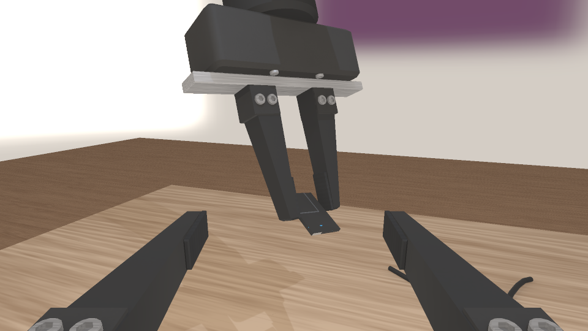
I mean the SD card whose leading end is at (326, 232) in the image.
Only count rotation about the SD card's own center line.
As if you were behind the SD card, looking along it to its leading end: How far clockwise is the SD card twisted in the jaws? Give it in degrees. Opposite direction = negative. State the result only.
-10.0
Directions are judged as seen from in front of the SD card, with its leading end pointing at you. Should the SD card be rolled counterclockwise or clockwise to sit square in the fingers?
counterclockwise
